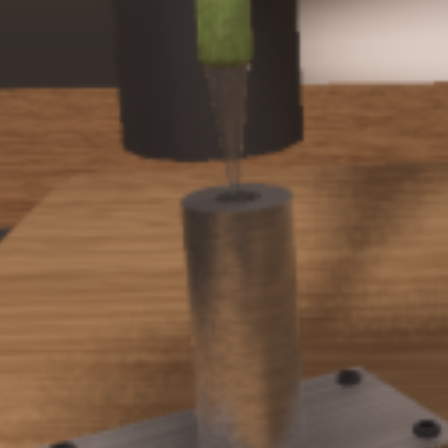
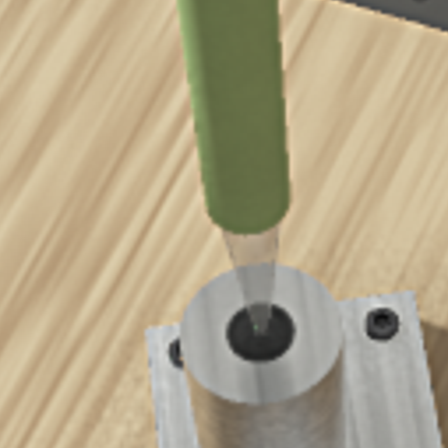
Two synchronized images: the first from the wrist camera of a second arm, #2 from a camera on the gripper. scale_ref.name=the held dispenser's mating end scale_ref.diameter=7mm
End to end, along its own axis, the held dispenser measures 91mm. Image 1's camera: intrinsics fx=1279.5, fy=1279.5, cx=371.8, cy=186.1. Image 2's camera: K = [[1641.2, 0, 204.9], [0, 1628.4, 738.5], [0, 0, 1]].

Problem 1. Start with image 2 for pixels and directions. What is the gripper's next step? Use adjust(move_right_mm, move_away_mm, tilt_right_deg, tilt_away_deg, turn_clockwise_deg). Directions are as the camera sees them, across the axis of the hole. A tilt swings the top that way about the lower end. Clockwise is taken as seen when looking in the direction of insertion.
adjust(-0.1, -0.2, 0, 0, 0)
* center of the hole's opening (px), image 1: (236, 197)
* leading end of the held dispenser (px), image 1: (235, 196)
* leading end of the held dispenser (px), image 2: (261, 329)
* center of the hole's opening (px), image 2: (260, 332)
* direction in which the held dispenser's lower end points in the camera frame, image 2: [0.09, 0.33, 0.94]
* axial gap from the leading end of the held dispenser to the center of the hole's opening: 0 mm
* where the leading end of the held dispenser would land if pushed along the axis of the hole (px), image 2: (261, 330)
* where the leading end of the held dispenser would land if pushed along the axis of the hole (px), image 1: (235, 197)
